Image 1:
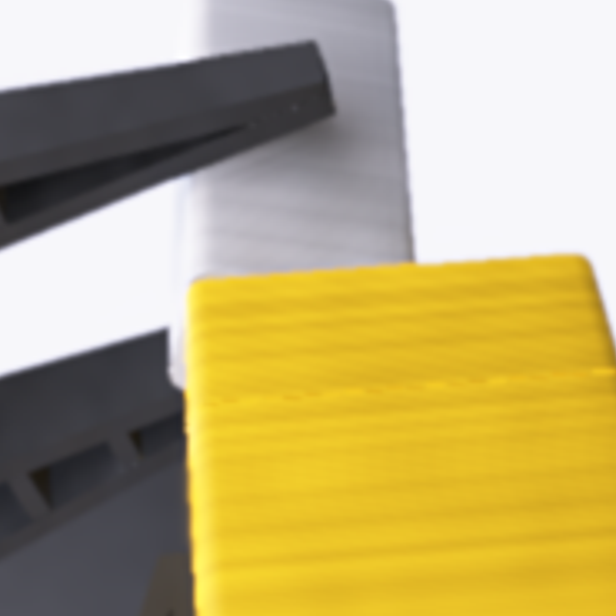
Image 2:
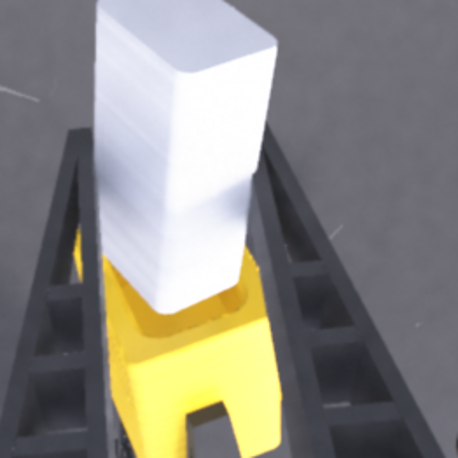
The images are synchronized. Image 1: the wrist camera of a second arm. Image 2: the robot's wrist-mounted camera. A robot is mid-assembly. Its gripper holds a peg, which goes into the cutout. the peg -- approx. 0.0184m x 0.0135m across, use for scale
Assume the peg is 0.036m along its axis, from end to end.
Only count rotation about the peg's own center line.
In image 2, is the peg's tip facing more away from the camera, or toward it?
away

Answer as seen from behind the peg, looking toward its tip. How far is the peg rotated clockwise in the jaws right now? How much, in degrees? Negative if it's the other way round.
-30
